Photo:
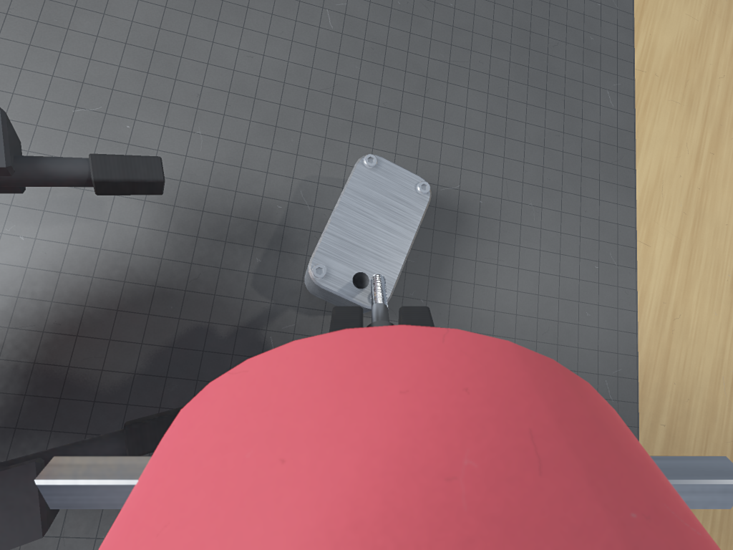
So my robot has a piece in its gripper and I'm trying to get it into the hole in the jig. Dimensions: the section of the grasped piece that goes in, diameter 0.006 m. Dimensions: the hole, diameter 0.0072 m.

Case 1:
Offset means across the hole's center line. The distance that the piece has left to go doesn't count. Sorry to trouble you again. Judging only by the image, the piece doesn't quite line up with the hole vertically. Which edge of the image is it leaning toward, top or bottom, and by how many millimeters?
Bottom, 0.8 mm

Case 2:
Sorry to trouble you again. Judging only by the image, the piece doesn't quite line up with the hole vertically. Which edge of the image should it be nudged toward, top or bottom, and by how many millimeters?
Top, 0.8 mm

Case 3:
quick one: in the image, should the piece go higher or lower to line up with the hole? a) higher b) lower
a

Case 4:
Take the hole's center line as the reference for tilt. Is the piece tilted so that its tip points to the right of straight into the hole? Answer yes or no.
yes

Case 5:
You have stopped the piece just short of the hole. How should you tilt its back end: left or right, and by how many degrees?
Right, 9.6°

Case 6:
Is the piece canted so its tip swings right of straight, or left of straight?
Right

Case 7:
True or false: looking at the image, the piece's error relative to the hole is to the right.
True

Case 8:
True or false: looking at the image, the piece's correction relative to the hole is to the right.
False

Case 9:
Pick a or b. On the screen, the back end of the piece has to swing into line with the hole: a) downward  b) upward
b

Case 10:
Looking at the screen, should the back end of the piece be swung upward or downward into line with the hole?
upward

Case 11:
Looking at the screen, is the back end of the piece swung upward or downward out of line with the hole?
downward
